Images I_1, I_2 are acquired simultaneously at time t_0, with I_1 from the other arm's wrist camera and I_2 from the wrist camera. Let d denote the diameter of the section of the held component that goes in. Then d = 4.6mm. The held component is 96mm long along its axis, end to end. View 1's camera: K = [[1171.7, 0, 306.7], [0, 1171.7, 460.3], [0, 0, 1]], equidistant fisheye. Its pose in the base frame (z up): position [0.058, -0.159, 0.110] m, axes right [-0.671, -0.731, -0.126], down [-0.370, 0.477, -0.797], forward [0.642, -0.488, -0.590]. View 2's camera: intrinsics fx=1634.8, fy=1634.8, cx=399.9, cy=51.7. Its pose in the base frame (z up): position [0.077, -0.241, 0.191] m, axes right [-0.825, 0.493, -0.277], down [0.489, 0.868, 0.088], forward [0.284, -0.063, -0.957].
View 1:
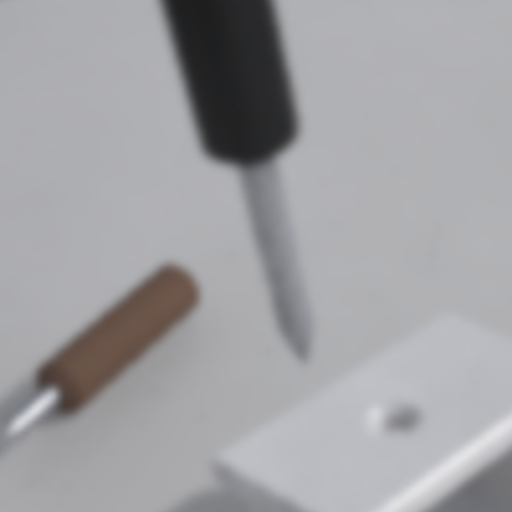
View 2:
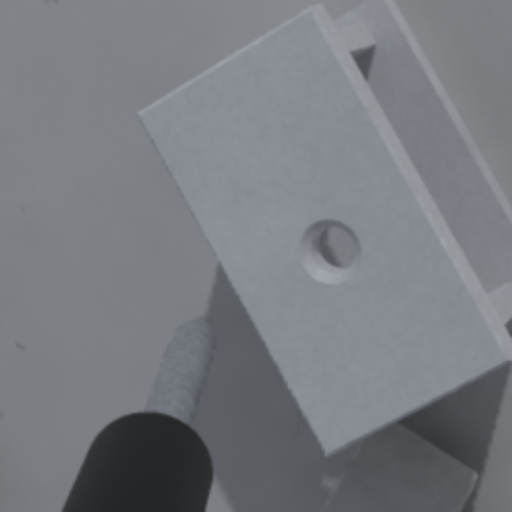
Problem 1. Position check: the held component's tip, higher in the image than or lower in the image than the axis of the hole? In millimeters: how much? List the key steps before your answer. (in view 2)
Tip at [201, 319], hole at [330, 251]
Gap along the axis ≈ 1.8 mm
Pushed straight in, it lands at [208, 315]
Its miss has a component of 71.7 px toward the bottom of the picture
Scale that way ≈ 9.24 px/mm
Offset = 71.7 / 9.24 = 7.8 mm
Answer: 7.8 mm lower

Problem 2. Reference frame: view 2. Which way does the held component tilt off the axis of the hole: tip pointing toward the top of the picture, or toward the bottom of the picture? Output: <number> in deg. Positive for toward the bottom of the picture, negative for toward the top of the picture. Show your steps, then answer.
Tip at [201, 319]
30 mm back along its center line: [161, 435]
If it were straight, that would be at [69, 401]
The difference has a component of 30.6 px toward the bottom of the picture
At about 10.97 px/mm, that's 30.6 / 10.97 = 2.8 mm
Its rear end leans asin(2.8 / 30) = 5° that way, so its tip points toward the top of the picture
Answer: -5

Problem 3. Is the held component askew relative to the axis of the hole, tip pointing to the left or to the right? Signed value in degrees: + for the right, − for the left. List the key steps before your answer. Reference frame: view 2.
Tip at [201, 319]
30 mm back along its center line: [161, 435]
If it were straight, that would be at [69, 401]
The difference has a component of 85.4 px to the right
At about 10.32 px/mm, that's 85.4 / 10.32 = 8.3 mm
Its rear end leans asin(8.3 / 30) = 16° that way, so its tip points to the left
Answer: -16
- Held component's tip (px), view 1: [305, 362]
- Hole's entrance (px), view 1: [393, 419]
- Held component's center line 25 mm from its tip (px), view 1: [270, 218]
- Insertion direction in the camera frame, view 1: [0.13, 0.80, 0.59]
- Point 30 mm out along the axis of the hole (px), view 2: [220, 322]
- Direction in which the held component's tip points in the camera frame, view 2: [0.00, -0.18, 0.98]
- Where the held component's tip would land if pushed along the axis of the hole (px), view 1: [307, 374]
